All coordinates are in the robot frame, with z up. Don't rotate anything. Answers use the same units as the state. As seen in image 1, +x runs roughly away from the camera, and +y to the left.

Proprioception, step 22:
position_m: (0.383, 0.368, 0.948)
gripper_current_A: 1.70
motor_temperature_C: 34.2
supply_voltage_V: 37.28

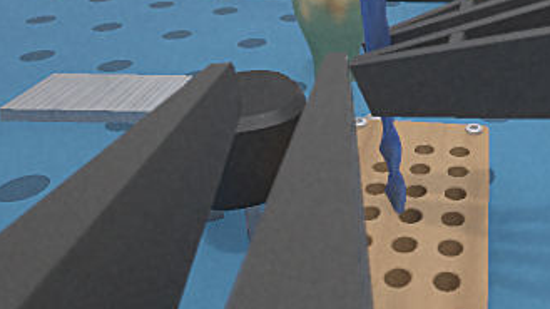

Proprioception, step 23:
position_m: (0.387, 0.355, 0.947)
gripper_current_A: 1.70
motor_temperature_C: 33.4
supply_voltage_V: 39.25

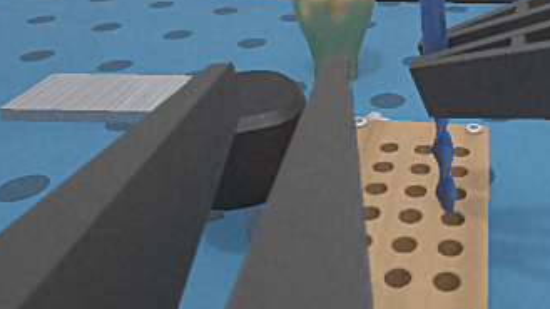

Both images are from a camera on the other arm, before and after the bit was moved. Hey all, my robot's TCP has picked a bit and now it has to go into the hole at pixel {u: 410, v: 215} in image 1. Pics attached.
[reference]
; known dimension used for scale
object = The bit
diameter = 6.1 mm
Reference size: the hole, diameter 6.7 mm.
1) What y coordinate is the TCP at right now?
0.355
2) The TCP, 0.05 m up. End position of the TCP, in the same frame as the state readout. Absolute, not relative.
(0.387, 0.355, 0.997)
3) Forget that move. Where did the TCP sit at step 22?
(0.383, 0.368, 0.948)
